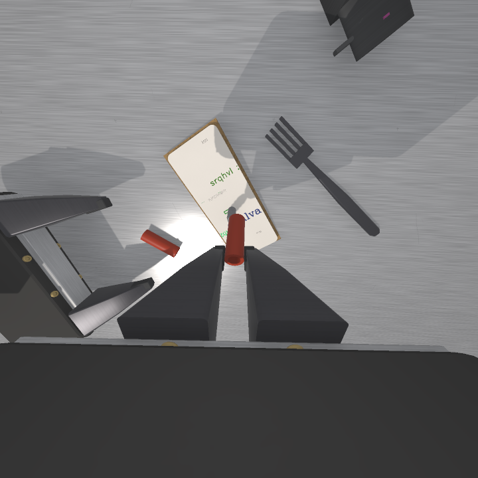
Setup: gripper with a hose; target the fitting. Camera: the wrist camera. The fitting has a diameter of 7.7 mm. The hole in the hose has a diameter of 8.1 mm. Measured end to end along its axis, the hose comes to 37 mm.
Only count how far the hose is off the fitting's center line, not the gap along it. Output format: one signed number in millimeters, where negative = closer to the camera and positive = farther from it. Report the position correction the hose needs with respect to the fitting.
2.8
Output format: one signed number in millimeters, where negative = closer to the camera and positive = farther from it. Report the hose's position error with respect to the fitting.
-2.8
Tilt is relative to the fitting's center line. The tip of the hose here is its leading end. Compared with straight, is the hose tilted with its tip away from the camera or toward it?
It's tilted with its tip toward the camera.
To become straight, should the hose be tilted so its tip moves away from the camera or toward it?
It should be tilted so its tip moves away from the camera.
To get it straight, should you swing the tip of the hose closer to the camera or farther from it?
farther
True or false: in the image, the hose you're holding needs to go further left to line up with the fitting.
True
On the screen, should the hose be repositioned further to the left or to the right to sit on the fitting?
It should be repositioned further to the left.
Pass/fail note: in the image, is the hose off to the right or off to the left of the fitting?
Off to the right
